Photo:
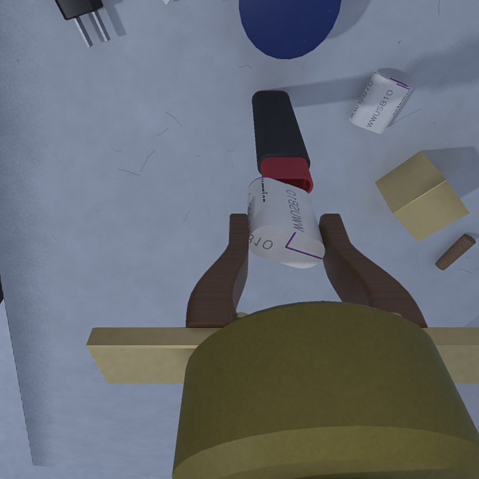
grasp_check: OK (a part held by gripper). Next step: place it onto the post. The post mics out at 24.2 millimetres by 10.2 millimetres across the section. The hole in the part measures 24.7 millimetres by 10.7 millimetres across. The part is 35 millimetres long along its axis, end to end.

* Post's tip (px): (288, 186)
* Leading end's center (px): (279, 197)
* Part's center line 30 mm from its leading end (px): (285, 239)
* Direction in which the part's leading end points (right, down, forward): [0.01, -0.63, 0.78]
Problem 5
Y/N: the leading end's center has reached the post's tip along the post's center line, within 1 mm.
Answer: No
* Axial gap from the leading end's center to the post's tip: 13 mm
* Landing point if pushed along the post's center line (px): (276, 182)
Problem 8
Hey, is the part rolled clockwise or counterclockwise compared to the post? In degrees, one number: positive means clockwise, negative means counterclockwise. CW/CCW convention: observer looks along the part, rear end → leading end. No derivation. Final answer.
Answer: 22
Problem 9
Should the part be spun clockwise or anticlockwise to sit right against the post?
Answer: anticlockwise
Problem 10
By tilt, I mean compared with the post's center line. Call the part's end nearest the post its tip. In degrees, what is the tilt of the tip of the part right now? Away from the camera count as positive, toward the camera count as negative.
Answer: +2°
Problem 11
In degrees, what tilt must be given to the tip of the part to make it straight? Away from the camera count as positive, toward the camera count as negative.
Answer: -2°
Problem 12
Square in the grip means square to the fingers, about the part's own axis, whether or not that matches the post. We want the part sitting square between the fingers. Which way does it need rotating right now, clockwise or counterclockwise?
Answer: It needs rotating counterclockwise, by 22°.
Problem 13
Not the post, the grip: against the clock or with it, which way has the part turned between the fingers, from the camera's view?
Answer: with
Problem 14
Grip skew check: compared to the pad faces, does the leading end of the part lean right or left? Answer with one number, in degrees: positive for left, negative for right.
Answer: -1
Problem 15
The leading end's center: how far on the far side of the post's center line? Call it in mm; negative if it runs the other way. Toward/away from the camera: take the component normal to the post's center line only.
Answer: -4
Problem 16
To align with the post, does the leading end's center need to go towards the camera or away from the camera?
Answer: Away
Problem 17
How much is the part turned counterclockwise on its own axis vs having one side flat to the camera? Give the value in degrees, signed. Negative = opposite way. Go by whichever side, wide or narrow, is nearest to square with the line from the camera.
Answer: -33
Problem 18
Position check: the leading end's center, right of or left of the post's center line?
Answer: Left
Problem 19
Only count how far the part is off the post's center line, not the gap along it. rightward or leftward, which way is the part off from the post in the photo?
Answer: leftward
